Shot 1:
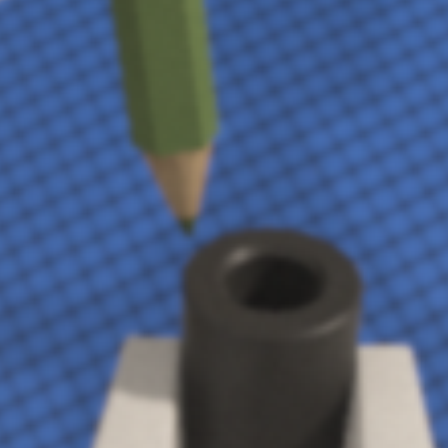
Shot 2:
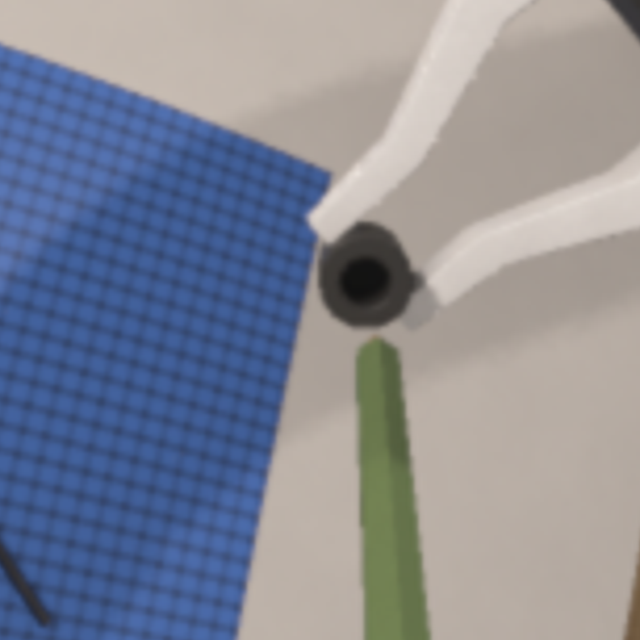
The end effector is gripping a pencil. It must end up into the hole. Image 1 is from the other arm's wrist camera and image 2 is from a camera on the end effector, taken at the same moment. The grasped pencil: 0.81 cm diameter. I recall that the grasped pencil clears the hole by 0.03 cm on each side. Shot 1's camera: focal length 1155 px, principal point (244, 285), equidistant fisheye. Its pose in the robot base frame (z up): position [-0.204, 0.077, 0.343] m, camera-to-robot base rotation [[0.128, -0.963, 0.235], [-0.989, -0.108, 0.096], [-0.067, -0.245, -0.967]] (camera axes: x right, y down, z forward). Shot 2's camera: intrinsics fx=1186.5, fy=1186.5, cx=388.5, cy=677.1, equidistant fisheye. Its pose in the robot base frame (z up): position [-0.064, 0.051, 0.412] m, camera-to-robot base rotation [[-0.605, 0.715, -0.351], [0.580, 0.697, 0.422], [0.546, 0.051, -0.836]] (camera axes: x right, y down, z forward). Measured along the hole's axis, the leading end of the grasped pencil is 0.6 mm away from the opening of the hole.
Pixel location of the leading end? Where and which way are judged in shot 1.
(188, 235)
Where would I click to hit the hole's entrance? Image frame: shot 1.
(272, 277)
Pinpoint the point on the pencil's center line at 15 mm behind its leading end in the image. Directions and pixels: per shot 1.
(168, 84)
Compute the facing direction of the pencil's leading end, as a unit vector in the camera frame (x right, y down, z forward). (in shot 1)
[0.10, 0.87, 0.49]
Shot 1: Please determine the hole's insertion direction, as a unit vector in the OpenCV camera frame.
[-0.03, 0.79, 0.62]
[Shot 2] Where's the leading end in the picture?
(375, 335)
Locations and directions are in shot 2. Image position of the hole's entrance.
(366, 283)
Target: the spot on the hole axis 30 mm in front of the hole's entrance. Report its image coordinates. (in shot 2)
(374, 317)
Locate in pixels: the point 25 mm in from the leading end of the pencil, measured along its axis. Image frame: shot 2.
(380, 399)
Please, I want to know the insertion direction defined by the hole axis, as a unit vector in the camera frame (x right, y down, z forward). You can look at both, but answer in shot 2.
[-0.06, -0.48, 0.87]
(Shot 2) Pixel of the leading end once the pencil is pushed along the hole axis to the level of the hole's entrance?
(375, 335)
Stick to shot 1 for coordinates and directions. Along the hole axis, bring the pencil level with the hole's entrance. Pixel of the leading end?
(188, 240)
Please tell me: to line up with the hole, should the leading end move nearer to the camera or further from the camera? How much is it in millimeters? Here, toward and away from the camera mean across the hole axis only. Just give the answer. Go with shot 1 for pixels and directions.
5.3 mm nearer
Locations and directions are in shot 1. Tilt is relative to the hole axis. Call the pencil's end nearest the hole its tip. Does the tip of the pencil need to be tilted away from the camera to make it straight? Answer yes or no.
yes
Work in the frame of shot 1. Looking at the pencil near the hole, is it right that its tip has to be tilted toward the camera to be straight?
No
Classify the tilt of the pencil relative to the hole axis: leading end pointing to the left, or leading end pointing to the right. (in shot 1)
Right
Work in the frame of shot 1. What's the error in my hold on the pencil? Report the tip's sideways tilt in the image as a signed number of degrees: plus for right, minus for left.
7°
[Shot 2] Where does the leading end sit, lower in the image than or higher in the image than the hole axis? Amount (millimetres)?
9.3 mm lower
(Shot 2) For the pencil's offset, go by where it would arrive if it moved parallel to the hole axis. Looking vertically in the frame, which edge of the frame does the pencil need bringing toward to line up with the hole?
The top edge
